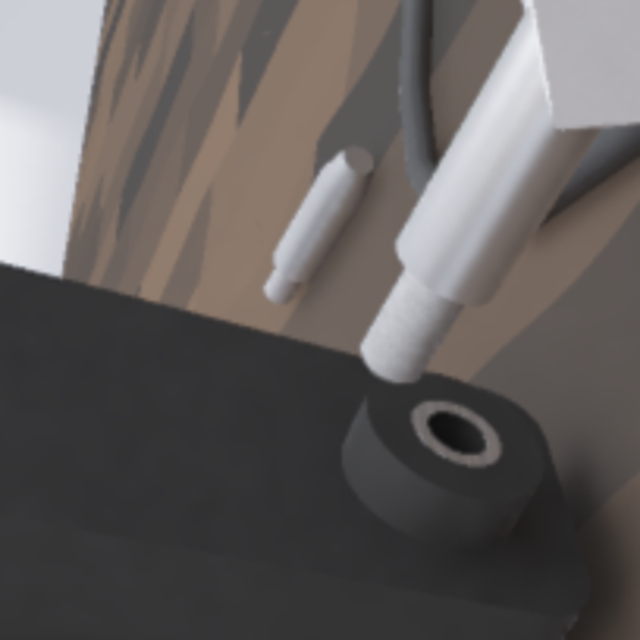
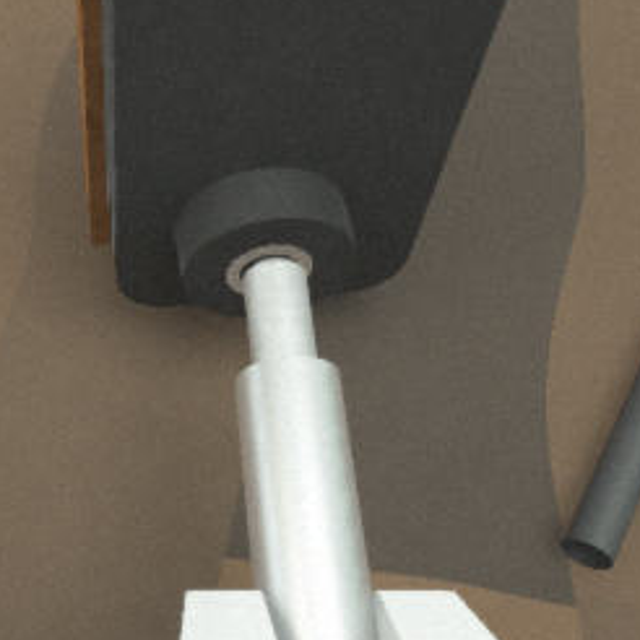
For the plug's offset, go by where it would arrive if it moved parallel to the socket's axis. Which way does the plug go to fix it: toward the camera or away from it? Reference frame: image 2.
Away from the camera, 9.5 mm.

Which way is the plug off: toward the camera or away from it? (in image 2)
Toward the camera, 9.5 mm.

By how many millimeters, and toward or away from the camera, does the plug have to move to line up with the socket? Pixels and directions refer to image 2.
9.5 mm away from the camera.

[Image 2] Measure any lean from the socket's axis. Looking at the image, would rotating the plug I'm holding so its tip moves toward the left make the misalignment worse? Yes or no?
No

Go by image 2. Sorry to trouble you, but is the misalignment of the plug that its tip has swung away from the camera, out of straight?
No

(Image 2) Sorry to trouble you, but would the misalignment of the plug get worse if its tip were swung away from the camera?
No

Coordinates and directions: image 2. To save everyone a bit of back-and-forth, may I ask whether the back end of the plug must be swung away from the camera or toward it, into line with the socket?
Toward
